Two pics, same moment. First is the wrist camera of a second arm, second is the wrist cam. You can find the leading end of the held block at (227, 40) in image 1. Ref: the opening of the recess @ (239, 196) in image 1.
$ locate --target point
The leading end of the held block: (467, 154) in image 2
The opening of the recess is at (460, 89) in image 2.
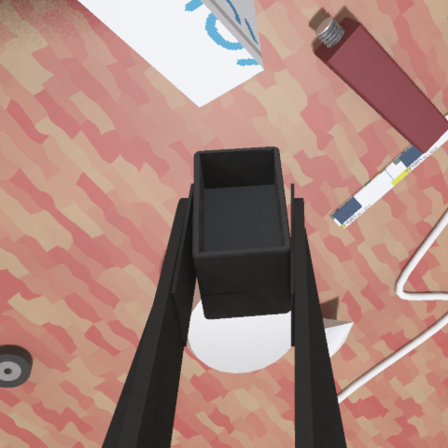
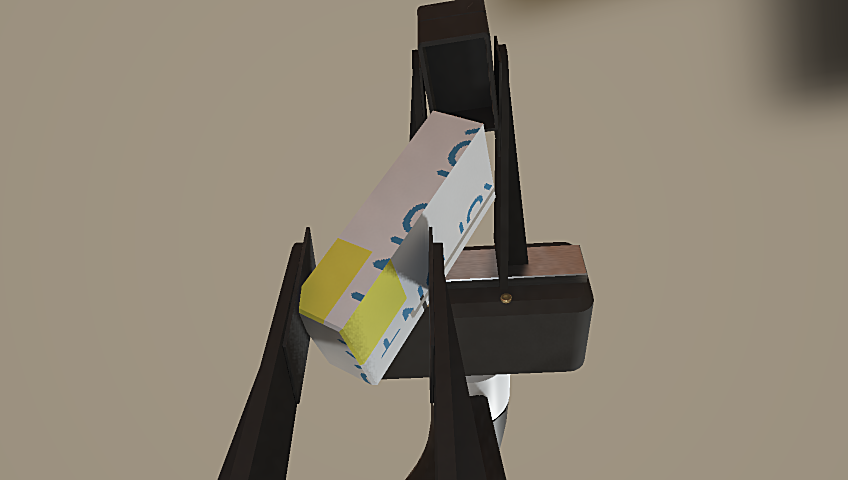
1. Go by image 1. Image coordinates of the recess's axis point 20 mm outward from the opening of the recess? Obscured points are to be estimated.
(234, 137)

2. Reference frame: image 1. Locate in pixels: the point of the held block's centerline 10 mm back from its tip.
(198, 8)

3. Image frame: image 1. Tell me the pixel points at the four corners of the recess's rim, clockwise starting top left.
(199, 153), (273, 149), (285, 246), (198, 252)

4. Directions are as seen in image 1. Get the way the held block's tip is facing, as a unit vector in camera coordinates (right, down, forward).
[0.52, 0.42, 0.75]

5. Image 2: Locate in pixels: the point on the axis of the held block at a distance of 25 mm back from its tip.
(424, 216)

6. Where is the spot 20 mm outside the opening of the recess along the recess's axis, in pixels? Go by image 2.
(463, 122)

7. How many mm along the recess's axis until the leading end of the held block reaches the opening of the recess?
43 mm

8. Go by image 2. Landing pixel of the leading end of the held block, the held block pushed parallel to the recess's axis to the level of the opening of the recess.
(459, 77)

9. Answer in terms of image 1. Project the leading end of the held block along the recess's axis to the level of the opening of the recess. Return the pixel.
(239, 183)

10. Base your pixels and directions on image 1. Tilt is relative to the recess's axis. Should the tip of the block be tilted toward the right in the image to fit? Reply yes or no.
no

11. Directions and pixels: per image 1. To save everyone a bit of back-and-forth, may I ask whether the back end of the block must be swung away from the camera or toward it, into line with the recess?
Away

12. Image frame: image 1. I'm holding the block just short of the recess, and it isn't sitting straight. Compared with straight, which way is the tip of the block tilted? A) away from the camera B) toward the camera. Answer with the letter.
A

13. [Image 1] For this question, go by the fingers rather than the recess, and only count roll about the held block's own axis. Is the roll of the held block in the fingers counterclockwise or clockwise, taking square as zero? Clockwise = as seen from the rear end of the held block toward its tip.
Counterclockwise

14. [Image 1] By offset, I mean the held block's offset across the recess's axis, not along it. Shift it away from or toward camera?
Toward

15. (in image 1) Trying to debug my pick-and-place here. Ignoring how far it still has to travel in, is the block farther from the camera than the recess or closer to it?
Farther
